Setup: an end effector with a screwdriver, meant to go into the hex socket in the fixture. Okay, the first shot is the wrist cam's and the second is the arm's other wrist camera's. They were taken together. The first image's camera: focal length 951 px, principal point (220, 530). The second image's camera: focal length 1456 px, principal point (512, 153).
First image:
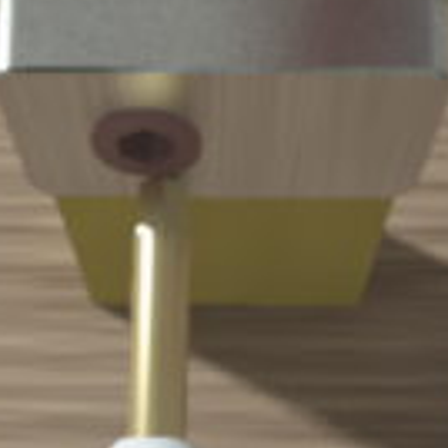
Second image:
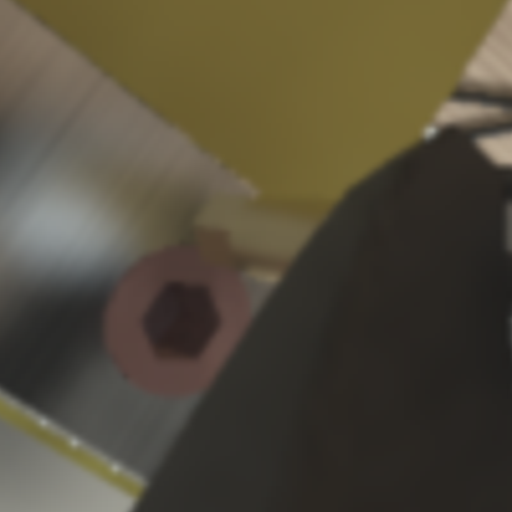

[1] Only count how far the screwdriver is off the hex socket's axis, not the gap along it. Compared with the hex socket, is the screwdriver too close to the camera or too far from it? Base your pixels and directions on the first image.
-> Too far

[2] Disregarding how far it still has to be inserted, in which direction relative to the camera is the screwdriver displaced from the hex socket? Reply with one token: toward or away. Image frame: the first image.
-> away

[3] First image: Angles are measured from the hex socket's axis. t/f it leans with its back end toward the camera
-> false

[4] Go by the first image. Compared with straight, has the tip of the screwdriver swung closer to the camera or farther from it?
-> closer

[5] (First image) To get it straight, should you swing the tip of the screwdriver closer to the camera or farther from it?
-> farther

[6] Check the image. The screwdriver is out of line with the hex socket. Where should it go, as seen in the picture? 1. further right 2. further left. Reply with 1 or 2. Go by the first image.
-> 2
